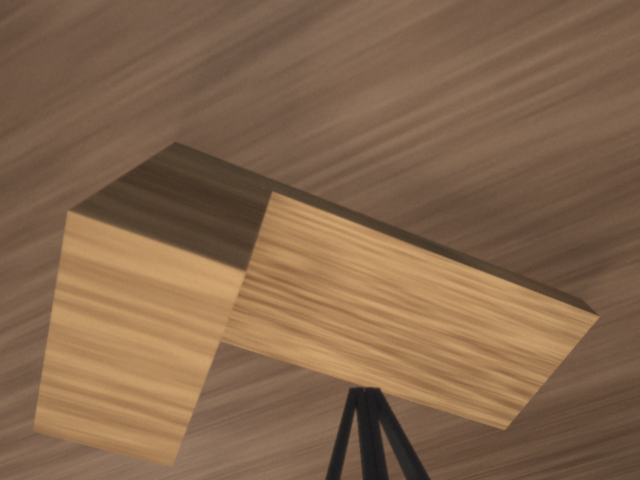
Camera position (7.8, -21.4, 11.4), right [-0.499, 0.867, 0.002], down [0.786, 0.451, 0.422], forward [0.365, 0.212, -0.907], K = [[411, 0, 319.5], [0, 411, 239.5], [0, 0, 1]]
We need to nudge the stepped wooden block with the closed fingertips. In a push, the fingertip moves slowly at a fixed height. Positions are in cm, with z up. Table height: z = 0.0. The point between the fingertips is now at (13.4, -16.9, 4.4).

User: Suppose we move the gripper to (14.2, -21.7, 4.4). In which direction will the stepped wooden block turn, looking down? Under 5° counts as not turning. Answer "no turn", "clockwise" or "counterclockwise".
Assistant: no turn
